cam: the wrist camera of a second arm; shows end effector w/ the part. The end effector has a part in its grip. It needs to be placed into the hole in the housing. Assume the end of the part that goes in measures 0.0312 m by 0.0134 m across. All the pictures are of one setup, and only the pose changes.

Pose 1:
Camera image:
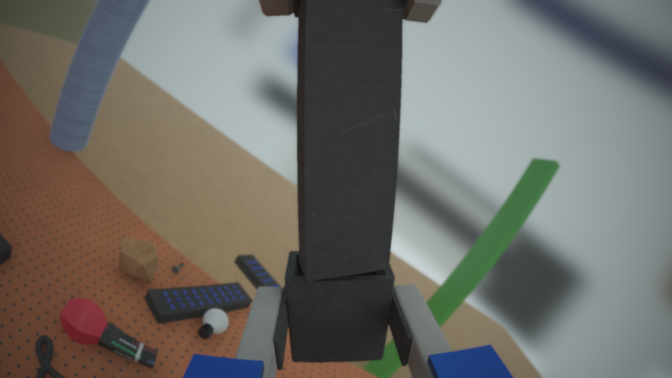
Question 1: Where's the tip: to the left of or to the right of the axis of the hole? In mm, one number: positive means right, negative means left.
1.9
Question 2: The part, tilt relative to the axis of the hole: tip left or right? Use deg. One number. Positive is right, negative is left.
0
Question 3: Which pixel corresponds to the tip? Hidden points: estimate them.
[343, 268]
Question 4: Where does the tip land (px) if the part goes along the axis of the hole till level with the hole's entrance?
[343, 272]

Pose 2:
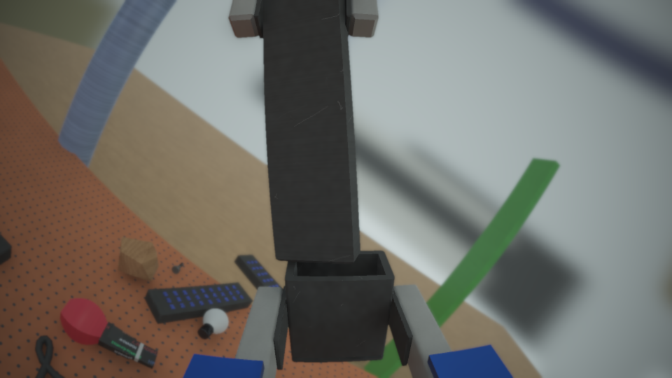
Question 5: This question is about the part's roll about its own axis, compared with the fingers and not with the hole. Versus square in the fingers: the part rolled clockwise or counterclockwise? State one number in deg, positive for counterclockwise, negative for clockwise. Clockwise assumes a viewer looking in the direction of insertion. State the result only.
-18
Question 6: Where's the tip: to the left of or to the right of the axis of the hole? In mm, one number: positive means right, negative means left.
-8.0
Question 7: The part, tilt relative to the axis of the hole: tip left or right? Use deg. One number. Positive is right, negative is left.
4
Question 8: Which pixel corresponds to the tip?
[318, 258]
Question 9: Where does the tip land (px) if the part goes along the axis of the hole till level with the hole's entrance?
[318, 264]

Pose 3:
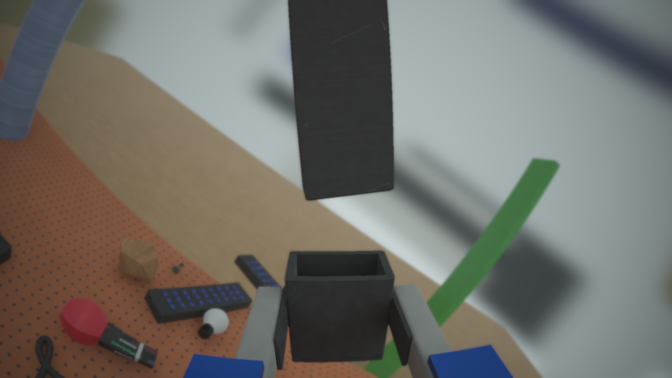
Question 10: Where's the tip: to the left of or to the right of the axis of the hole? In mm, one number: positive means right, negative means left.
2.3
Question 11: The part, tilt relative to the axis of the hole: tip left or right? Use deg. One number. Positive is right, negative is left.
4
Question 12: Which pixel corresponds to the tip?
[347, 190]
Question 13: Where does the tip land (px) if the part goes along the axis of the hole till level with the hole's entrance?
[344, 264]

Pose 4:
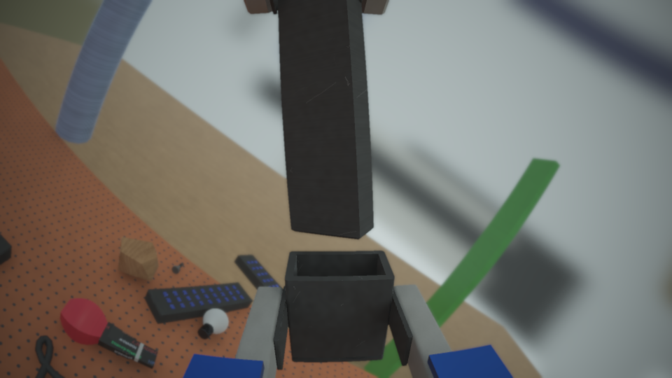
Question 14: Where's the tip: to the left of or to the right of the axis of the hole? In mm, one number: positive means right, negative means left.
-3.0
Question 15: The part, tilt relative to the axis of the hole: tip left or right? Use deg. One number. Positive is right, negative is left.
4
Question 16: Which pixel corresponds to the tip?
[332, 231]
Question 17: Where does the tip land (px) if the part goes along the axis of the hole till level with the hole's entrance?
[331, 256]

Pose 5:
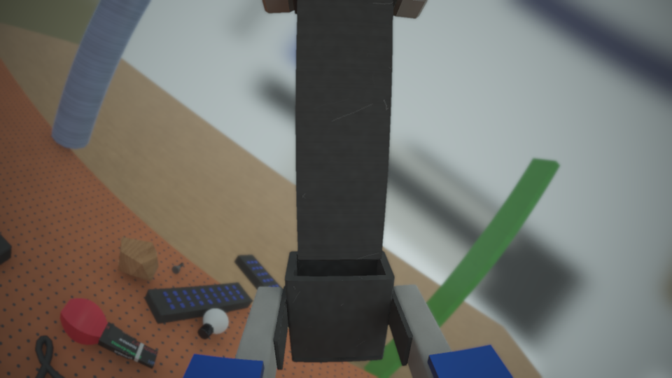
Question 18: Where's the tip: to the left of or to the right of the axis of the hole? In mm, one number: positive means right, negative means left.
0.0
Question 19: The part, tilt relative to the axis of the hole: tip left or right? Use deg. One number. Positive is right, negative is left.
0
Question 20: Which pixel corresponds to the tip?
[339, 253]
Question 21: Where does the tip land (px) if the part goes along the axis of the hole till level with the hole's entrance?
[338, 264]

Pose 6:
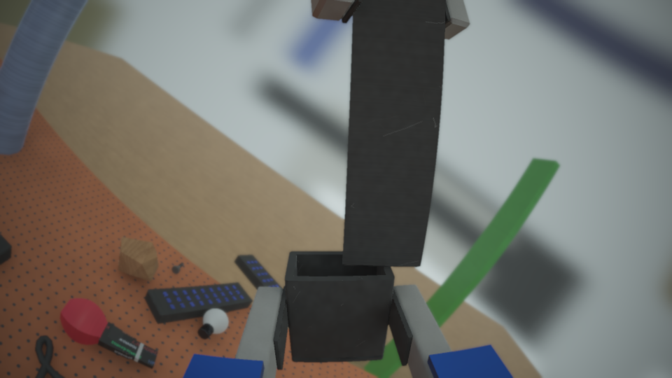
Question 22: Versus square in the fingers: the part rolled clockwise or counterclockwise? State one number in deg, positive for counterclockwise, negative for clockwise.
-22
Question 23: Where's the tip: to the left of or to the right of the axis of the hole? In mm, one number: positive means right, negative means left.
16.6
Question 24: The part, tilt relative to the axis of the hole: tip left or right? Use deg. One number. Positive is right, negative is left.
-1
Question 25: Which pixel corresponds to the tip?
[380, 259]
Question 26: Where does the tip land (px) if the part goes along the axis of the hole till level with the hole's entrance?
[380, 260]

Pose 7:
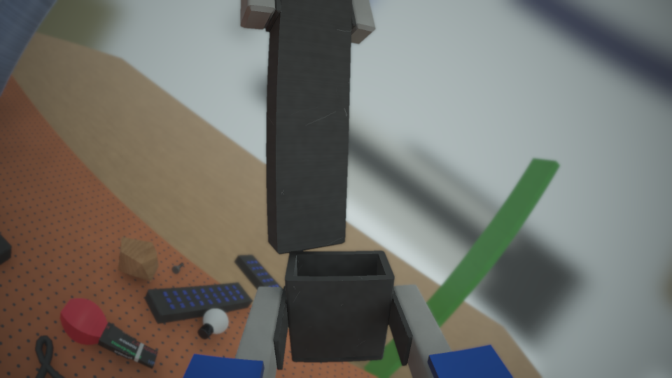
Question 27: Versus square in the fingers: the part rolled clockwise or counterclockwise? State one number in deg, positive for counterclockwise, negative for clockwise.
0
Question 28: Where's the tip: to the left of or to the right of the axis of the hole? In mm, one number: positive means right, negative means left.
-13.3
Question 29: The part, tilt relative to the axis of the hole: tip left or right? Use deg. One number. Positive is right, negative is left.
-1
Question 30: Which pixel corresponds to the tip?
[306, 244]
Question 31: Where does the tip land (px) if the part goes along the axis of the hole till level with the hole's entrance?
[306, 248]

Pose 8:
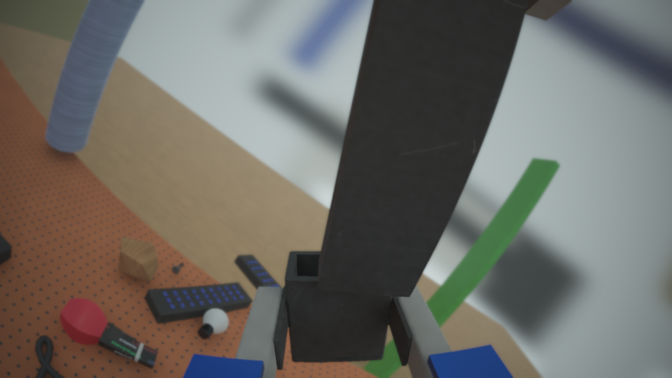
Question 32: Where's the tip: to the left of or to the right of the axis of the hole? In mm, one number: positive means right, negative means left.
9.1
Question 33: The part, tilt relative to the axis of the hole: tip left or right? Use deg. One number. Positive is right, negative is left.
-10
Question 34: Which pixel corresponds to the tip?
[362, 280]
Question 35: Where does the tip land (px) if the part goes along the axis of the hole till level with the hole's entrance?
[362, 289]
